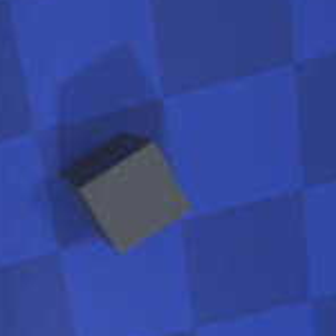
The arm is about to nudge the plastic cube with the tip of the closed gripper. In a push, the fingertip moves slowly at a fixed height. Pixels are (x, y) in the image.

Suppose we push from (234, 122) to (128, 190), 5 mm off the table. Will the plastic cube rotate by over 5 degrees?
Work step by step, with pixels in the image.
In the image, it goes mostly left.
The center of mass is at (121, 190). Projected to the push's height, it's at (113, 186).
The push's line passes below the center of mass.
Pushing left, below the center of mass, turns it clockwise.
Answer: Yes
